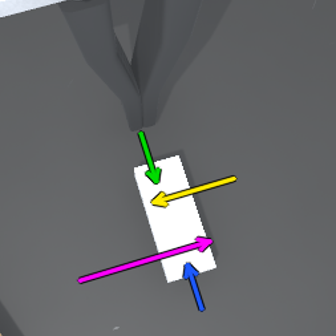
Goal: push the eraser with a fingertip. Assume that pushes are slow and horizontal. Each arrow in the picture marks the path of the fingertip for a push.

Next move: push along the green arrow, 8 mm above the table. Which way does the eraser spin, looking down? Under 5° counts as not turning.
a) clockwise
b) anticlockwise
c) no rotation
c
